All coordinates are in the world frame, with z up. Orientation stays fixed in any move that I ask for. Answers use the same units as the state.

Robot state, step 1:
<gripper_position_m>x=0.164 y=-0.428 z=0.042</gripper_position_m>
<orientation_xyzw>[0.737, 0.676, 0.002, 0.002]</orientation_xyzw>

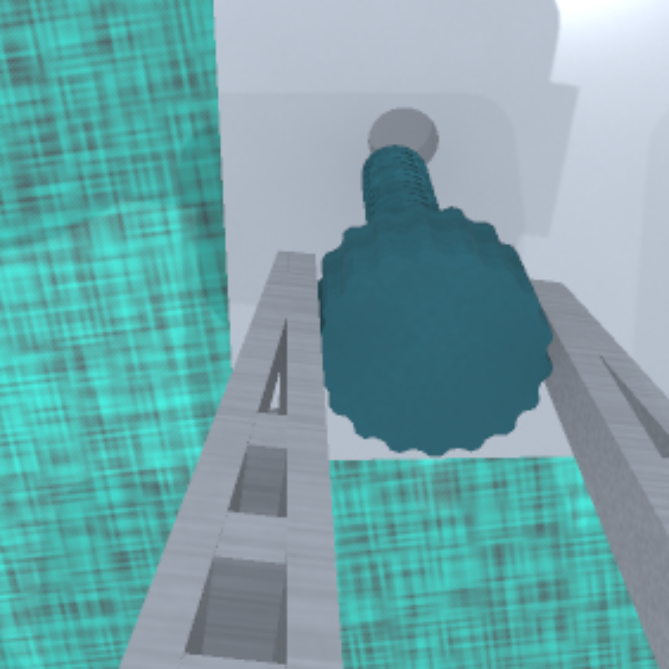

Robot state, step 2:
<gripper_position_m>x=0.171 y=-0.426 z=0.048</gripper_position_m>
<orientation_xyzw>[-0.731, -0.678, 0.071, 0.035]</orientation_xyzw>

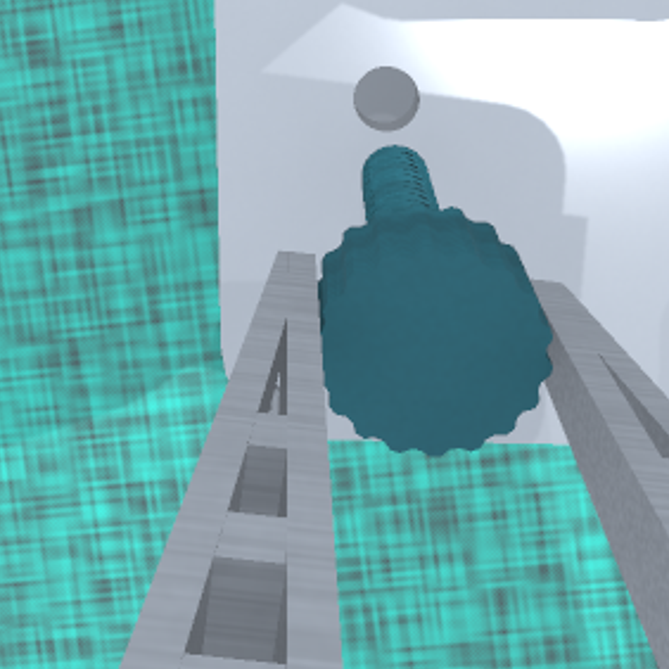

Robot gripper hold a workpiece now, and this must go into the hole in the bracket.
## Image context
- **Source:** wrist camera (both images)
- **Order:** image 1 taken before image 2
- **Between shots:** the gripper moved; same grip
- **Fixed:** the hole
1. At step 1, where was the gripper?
x=0.164 y=-0.428 z=0.042
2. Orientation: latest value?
[-0.731, -0.678, 0.071, 0.035]
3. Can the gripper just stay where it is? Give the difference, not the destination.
x=0.000 y=0.000 z=0.000
